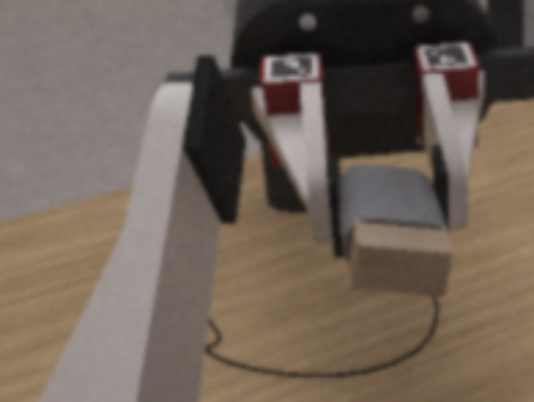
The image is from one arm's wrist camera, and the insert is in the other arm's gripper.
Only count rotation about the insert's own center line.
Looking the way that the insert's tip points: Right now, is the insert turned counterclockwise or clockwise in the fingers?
counterclockwise

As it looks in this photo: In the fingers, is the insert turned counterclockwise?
no

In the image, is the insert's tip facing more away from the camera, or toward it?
toward
